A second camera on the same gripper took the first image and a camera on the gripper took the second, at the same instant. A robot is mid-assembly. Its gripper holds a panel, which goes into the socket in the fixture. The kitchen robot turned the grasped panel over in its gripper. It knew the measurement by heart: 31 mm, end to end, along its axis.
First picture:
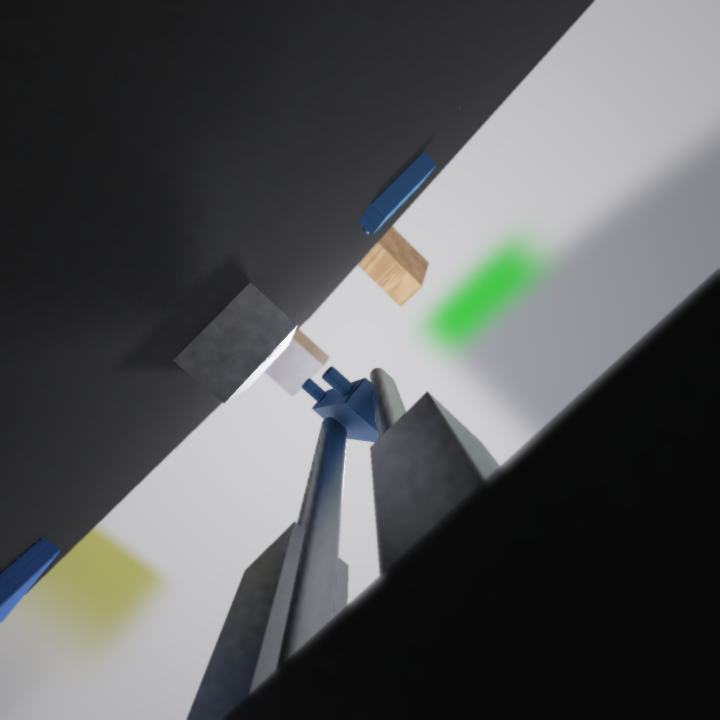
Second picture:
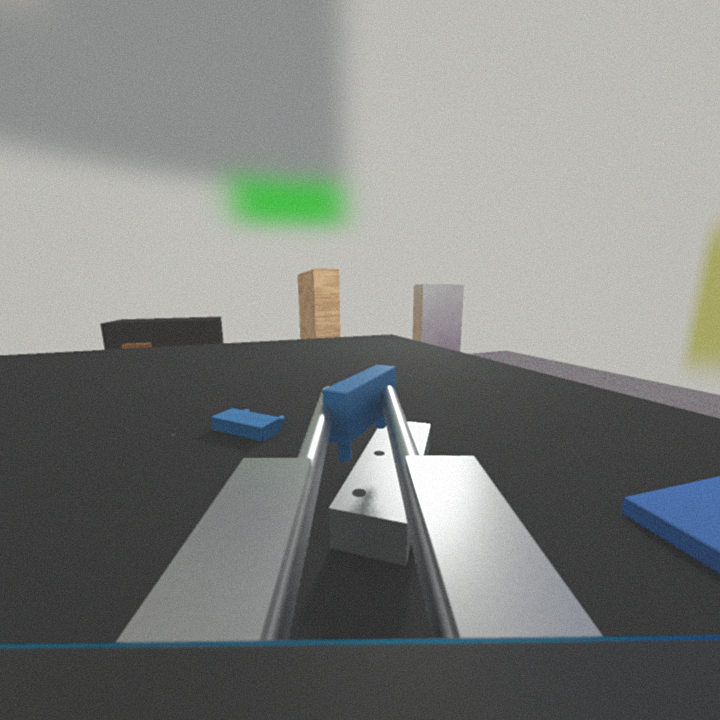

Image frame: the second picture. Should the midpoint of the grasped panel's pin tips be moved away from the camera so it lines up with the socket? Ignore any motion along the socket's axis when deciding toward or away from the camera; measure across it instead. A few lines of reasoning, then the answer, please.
The second picture: leading end at (364, 441), socket at (370, 470)
The first picture: leading end at (314, 377), socket at (277, 350)
Let g be the gap along the axis, d the offset away from the second picture's camera, and s the offset to the right in the second picture
s ≈ -2.5 mm
In the second picture it looks 12.4 mm out along the axis: 0.86 g + 0.51 d = 12.4
In the first picture it looks 16.3 mm out along the axis: 1.0 g + 0.03 d + 0.01 s = 16.3
Solving: g = 16.4 mm, d = -3.4 mm
Answer: Yes

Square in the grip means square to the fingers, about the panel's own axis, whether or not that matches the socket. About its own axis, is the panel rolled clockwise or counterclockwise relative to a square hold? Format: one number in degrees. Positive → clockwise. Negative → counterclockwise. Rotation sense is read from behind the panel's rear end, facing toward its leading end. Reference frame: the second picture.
28

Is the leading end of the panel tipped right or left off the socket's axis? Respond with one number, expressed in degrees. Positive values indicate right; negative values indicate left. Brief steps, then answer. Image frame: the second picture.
Leading end at (364, 441)
30 mm back along its center line: (364, 377)
If it were straight, that would be at (364, 377)
The difference has a component of 0.3 px left
At about 2.3 px/mm, that's 0.3 / 2.3 = 0.1 mm
Its rear end leans asin(0.1 / 30) = 0° that way
Answer: 0

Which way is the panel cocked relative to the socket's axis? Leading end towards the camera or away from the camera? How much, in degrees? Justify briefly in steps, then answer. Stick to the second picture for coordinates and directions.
If it were straight, the panel would be seen about 64° from end-on
It's seen about 64° from end-on
Its rear end leans 64 - 64 = 0°
Answer: 0°

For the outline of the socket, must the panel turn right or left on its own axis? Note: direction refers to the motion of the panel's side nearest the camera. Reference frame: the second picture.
Right

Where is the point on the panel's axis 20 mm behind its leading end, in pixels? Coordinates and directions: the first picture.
(353, 412)

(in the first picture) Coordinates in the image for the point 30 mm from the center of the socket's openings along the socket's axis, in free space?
(337, 403)

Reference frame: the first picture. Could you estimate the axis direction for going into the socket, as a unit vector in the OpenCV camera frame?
[-0.73, -0.67, -0.14]

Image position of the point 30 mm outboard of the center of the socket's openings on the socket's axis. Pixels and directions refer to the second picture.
(370, 410)

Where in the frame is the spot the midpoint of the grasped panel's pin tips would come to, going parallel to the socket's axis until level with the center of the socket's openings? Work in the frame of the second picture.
(364, 474)

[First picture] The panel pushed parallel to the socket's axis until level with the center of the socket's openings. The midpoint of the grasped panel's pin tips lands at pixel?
(280, 347)
